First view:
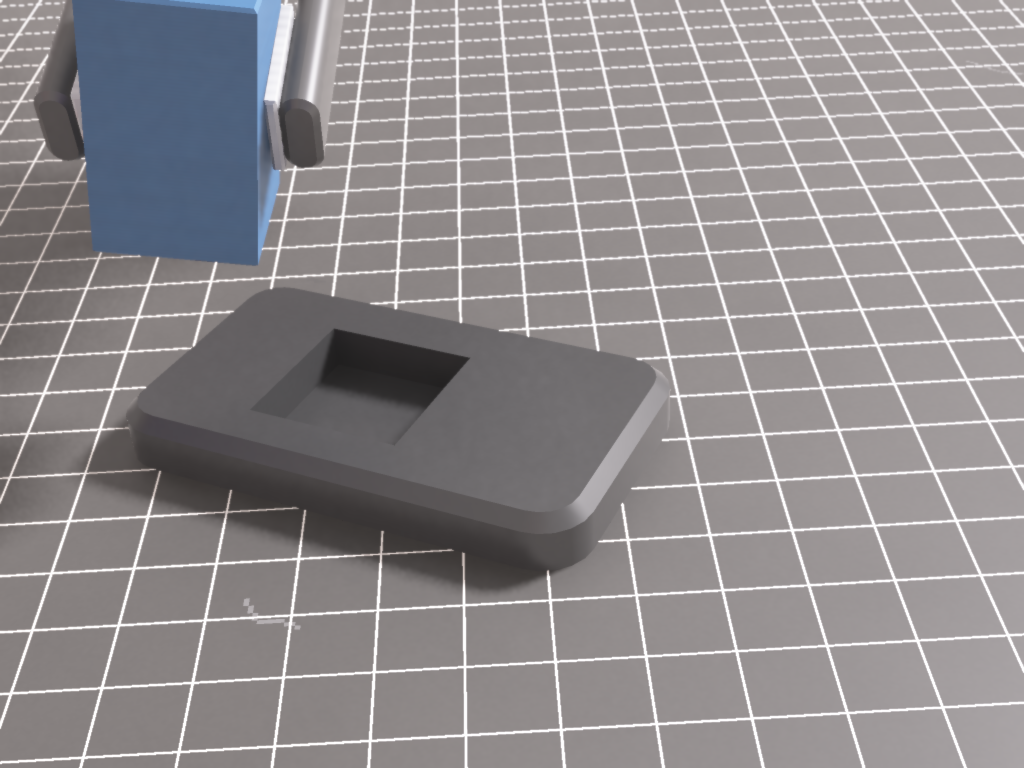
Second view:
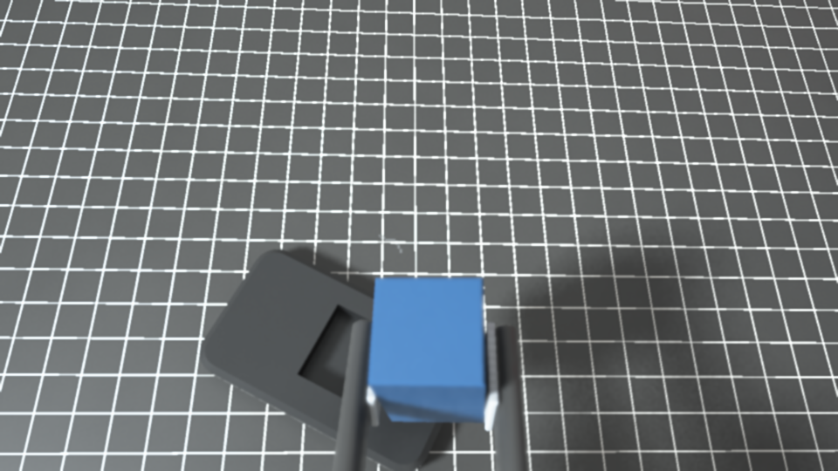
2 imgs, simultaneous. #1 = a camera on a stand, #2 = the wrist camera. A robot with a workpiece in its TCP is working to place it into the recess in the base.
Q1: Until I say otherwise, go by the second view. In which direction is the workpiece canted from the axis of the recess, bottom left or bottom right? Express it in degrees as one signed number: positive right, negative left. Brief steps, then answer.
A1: Bottom at (438, 376)
30 mm back along its center line: (429, 338)
If it were straight, that would be at (452, 348)
The difference has a component of 21.8 px left
At about 5.01 px/mm, that's 21.8 / 5.01 = 4.4 mm
Its upper end leans asin(4.4 / 30) = 8° that way, so its bottom points right
Final answer: 8
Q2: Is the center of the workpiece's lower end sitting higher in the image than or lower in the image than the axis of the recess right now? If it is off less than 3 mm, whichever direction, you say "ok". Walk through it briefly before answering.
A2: Bottom at (438, 376), recess at (353, 356)
Gap along the axis ≈ 22.4 mm
Pushed straight in, it lands at (431, 391)
Its miss has a component of 34.5 px down in the image
Scale that way ≈ 3.61 px/mm
Offset = 34.5 / 3.61 = 9.6 mm
Final answer: lower
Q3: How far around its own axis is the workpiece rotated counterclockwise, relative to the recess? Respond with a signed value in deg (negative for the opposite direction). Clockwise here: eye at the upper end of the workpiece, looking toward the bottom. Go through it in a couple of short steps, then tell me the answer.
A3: Across its bottom, its midline runs from (396, 376) to (481, 377)
Matched to the recess, that would run from (401, 359) to (477, 395)
So it's rolled about 25° counterclockwise
Final answer: 25
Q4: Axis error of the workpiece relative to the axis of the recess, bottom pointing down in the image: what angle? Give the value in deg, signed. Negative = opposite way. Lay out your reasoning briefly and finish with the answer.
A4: Bottom at (438, 376)
30 mm back along its center line: (429, 338)
If it were straight, that would be at (452, 348)
The difference has a component of 10.3 px up in the image
At about 4.96 px/mm, that's 10.3 / 4.96 = 2.1 mm
Its upper end leans asin(2.1 / 30) = 4° that way, so its bottom points down in the image
Final answer: 4
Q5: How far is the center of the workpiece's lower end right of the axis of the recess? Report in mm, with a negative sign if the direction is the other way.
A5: 22.0
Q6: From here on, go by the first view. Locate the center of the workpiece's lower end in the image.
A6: (190, 218)
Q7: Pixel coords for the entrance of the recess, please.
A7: (362, 383)
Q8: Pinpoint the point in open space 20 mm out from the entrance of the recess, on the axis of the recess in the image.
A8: (347, 258)
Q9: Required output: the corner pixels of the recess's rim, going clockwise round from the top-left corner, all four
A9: (249, 409), (333, 328), (470, 357), (394, 445)
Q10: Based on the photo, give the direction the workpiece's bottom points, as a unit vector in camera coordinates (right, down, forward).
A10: [-0.10, 0.79, 0.61]
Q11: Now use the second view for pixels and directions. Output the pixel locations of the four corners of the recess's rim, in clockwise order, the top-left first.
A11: (337, 304), (407, 339), (369, 412), (297, 374)
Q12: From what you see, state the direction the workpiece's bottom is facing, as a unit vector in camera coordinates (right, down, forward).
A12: [0.09, 0.46, 0.88]
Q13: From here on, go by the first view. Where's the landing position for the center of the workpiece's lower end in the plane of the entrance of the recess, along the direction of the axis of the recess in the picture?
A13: (215, 354)
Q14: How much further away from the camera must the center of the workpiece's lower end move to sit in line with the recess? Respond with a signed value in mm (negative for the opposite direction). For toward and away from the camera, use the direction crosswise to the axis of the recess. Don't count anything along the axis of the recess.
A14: -13.3
